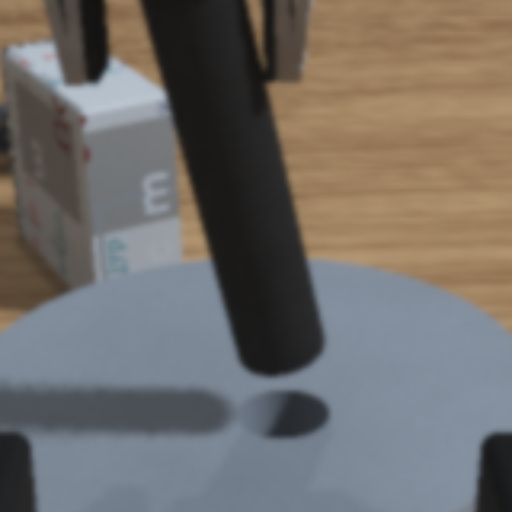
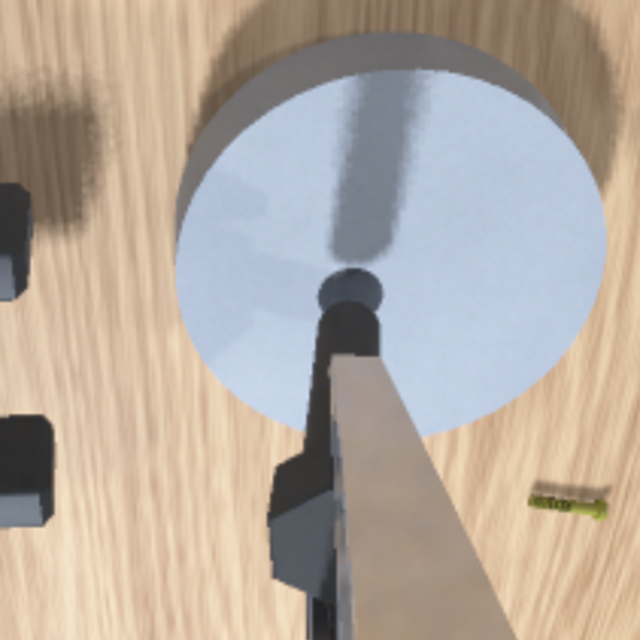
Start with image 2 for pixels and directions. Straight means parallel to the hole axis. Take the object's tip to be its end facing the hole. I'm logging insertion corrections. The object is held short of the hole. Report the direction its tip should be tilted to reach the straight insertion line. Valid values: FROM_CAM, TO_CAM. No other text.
TO_CAM
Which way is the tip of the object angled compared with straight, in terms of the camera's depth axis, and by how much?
Away from the camera, 12°
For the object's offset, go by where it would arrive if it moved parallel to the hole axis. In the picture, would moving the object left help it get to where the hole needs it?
No
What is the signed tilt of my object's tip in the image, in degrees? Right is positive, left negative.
6°
